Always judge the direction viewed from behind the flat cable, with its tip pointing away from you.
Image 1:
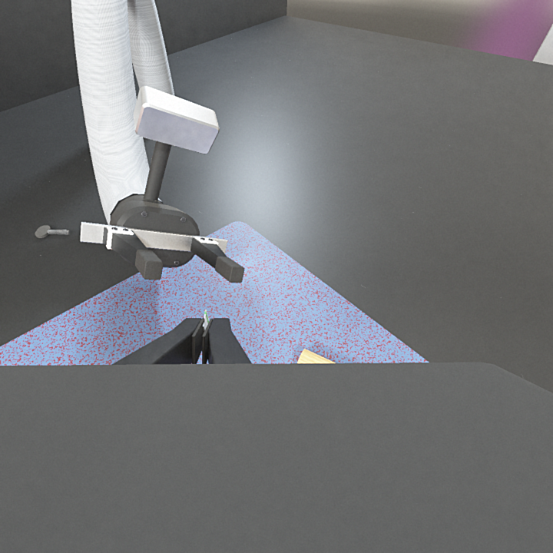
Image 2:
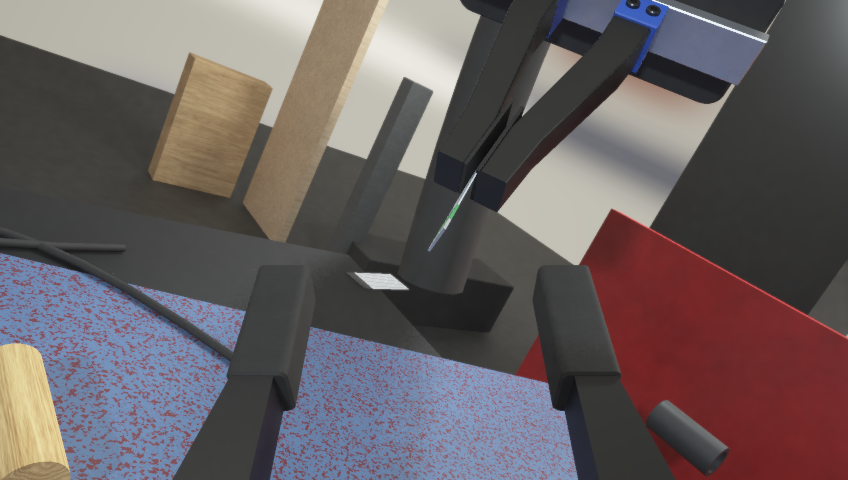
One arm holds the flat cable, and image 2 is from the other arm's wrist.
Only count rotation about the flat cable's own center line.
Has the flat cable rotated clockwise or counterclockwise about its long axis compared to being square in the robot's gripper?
counterclockwise
